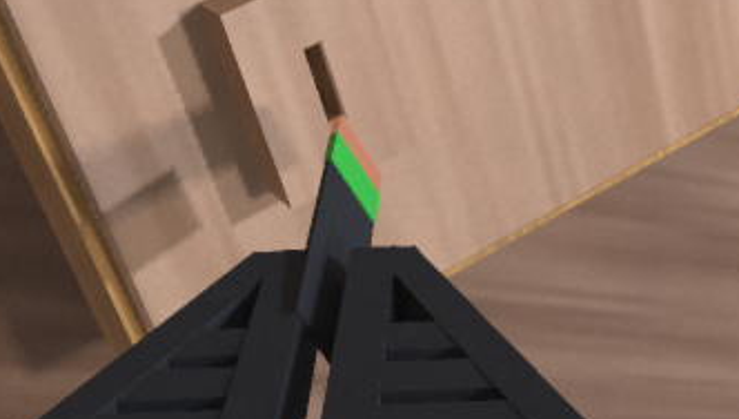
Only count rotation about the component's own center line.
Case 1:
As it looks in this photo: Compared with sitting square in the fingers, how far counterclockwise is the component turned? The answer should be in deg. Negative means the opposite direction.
27
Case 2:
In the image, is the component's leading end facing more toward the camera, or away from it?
Away
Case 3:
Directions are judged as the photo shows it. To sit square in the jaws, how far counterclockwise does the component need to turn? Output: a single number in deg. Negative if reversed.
-27
